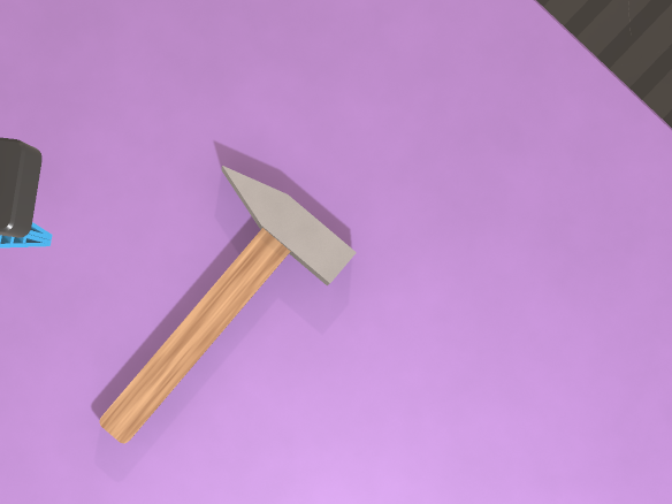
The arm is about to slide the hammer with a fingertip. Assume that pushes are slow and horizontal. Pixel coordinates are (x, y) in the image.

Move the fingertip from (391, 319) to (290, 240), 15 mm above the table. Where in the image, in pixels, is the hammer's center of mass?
(283, 239)

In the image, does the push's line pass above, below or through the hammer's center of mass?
Through it

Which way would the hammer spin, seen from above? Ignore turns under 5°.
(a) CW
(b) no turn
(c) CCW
b
